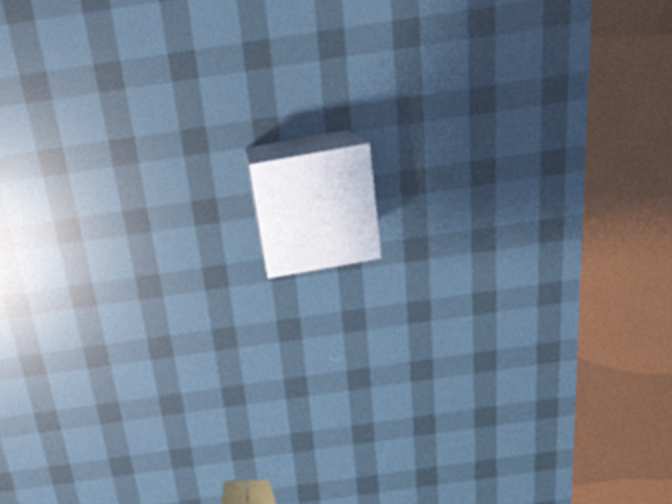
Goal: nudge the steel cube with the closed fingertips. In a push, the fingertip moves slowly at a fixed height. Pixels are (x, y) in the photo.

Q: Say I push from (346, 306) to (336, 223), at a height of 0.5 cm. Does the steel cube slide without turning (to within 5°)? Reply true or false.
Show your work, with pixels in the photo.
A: In the photo, it goes mostly up.
The center of mass is at (309, 200). Projected to the push's height, it's at (304, 193).
The push's line passes right of the center of mass.
Pushing up, right of the center of mass, turns it counterclockwise.
Answer: false
